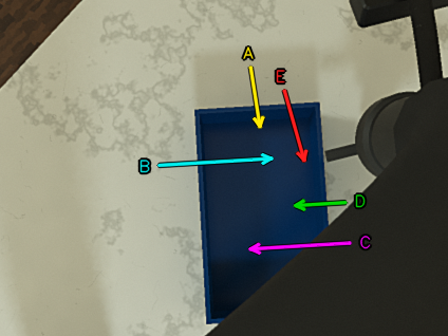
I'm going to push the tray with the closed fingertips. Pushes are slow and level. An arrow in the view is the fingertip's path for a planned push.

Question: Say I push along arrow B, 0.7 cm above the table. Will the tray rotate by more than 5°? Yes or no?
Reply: Yes
